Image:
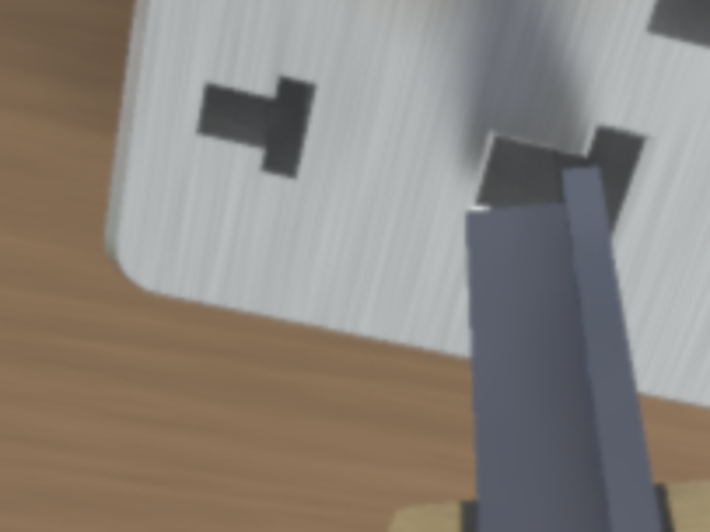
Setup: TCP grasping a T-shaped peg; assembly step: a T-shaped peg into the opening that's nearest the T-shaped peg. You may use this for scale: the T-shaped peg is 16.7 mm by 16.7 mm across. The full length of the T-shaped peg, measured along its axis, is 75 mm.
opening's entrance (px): [555, 190]
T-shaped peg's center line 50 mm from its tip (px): [560, 481]
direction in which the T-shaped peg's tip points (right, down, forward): [-0.05, -0.65, 0.75]
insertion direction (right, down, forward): [-0.06, -0.65, 0.76]
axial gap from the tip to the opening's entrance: 11.9 mm
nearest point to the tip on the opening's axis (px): [561, 235]
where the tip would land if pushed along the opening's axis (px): [529, 188]
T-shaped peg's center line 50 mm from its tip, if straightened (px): [564, 476]
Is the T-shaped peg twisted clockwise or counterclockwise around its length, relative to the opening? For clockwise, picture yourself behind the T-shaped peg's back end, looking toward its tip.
counterclockwise
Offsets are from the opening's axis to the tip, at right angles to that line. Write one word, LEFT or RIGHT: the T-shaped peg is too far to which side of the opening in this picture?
LEFT
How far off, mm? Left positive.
3.3 mm
